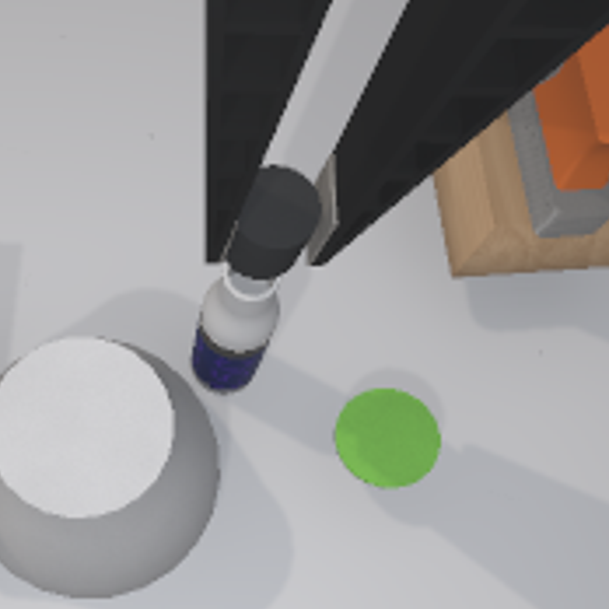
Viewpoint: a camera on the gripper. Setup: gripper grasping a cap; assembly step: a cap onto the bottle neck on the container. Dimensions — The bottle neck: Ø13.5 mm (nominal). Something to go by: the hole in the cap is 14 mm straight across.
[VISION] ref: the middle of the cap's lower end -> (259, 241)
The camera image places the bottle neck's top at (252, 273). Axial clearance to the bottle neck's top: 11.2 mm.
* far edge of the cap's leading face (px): (271, 205)
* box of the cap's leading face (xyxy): [218, 203, 300, 280]
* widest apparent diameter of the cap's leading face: 83 px
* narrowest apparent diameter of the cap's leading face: 76 px
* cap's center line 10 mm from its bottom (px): (270, 220)
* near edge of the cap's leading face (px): (247, 278)
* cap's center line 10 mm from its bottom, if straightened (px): (267, 217)
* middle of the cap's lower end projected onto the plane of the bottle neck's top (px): (252, 266)
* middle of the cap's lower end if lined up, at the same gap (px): (260, 249)
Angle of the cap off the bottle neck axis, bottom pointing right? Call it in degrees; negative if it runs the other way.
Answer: -3.9
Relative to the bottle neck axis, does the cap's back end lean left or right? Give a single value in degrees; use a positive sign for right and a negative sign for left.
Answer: 3.9
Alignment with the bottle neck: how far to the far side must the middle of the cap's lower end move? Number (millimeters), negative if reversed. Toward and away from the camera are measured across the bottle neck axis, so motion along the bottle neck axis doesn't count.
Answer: -2
